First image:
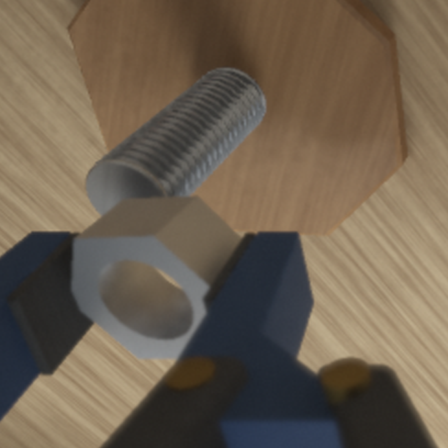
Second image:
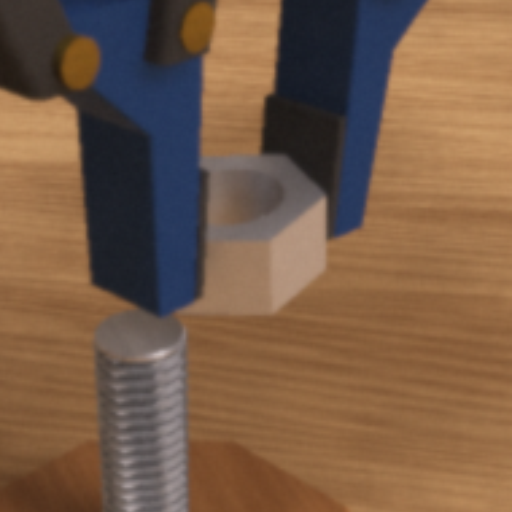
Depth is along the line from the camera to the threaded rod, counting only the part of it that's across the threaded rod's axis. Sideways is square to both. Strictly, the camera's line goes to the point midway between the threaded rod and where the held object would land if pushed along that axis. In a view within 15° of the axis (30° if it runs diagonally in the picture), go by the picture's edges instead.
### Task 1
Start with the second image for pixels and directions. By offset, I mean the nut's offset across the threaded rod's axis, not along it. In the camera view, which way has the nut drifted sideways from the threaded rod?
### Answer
To the right
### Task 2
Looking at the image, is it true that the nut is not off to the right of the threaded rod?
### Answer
No
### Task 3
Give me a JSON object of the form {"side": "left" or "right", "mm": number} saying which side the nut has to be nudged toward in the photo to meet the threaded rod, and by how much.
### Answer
{"side": "left", "mm": 11.5}
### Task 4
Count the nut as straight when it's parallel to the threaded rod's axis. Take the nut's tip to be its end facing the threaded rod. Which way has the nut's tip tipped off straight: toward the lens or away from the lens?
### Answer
Away from the lens, by 4°.
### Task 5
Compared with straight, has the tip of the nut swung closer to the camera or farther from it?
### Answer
farther
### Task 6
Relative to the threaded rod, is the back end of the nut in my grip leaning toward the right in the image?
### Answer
No
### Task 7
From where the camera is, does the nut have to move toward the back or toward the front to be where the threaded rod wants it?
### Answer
front
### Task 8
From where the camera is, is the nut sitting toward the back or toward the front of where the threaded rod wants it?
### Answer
back
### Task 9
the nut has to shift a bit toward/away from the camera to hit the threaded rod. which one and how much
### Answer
toward, 3.6 mm
